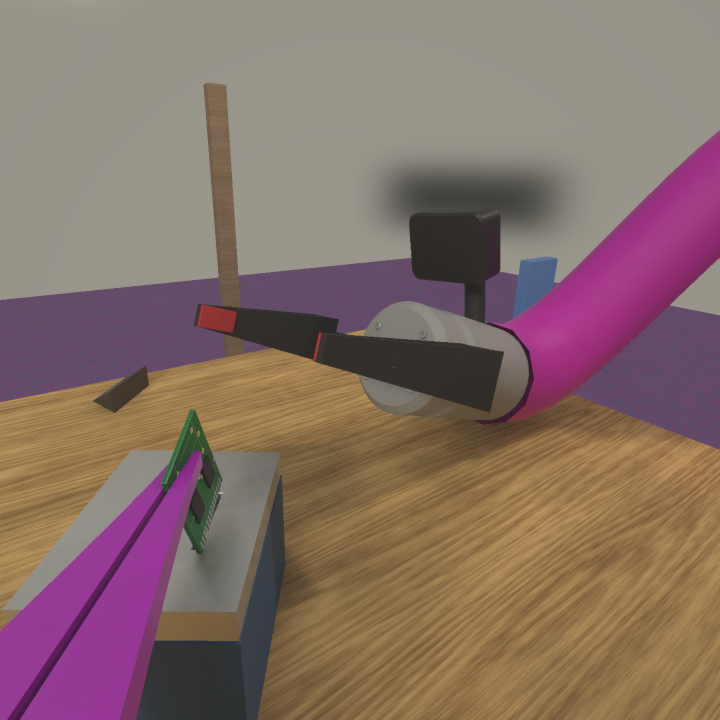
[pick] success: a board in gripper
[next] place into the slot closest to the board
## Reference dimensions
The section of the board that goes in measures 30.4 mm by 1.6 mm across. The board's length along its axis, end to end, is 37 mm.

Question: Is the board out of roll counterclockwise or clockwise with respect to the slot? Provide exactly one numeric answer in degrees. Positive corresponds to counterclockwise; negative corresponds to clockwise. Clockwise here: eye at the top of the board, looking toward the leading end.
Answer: -1

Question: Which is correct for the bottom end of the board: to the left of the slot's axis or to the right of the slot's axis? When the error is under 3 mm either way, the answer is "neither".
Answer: neither

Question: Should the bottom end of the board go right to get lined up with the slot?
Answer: No

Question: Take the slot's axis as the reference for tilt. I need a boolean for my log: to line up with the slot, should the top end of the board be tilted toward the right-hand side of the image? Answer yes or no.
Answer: yes

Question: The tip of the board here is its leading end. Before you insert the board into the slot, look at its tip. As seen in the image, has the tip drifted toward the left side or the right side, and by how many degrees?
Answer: The right side, 11 degrees

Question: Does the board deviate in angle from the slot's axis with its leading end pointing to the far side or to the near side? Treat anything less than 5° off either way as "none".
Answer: Far side

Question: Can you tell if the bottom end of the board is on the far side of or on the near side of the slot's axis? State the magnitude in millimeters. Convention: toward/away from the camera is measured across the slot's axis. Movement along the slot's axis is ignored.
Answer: Near side, 4.0 mm

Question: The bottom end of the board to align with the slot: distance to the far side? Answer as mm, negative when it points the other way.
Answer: 4.0
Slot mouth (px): (208,518)
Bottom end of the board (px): (211,514)
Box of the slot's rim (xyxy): [192, 493, 222, 549]
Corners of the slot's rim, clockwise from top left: (216,493), (222,493), (198,549), (192,549)
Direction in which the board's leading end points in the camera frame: [0.08, 0.79, 0.61]
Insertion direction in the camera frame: [-0.02, 0.94, 0.35]
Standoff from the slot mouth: 4.7 mm
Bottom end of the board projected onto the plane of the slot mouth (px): (212,525)
